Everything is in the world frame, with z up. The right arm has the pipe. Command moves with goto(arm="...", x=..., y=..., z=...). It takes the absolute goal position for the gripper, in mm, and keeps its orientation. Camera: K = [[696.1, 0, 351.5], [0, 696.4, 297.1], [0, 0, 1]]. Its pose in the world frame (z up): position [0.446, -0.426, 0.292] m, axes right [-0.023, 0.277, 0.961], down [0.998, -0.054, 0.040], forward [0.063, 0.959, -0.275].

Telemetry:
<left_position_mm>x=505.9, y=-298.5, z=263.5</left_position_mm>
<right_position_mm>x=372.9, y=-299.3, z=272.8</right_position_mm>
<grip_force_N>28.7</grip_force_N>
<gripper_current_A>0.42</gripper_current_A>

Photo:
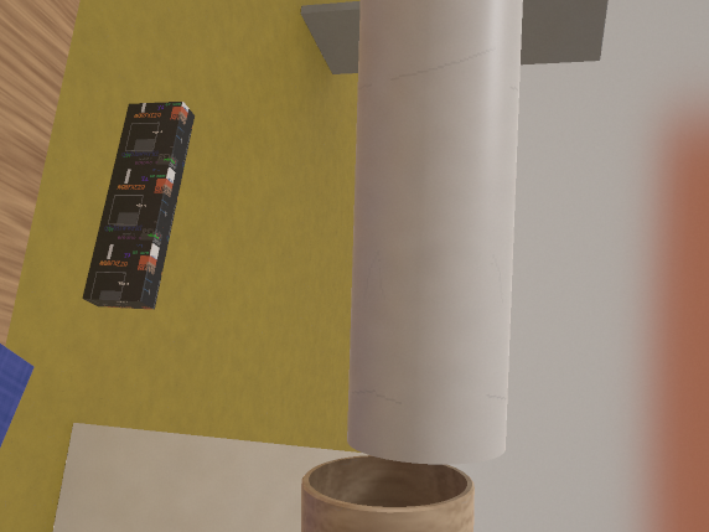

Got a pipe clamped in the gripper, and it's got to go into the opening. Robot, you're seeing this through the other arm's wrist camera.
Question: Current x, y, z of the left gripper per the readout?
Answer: x=505.9, y=-298.5, z=263.5
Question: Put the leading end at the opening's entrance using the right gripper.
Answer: goto(arm="right", x=379.9, y=-300.6, z=266.3)
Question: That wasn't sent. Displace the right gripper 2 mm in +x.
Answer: goto(arm="right", x=374.9, y=-299.3, z=272.8)
